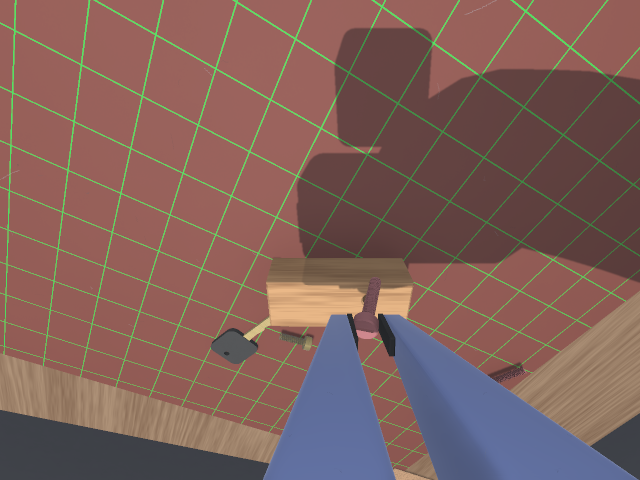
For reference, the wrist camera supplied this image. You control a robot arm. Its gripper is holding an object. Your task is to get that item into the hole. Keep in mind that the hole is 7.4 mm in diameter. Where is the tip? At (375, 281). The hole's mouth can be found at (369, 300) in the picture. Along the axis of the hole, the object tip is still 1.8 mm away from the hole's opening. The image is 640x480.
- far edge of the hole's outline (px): (370, 305)
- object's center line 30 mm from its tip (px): (366, 320)
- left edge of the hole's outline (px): (362, 301)
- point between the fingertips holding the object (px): (364, 320)
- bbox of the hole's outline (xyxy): [362, 295, 376, 305]
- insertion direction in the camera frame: [0.00, -0.47, 0.88]
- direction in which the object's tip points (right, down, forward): [0.29, -0.45, 0.84]
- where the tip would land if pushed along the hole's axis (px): (375, 279)
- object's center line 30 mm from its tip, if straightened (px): (387, 322)
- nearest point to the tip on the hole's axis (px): (369, 302)
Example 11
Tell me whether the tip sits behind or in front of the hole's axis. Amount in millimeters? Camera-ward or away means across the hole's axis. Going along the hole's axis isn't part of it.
in front, 13 mm
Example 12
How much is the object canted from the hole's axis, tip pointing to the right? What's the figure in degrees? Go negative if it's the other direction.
+16
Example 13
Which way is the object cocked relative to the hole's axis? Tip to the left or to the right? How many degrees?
right, 16°
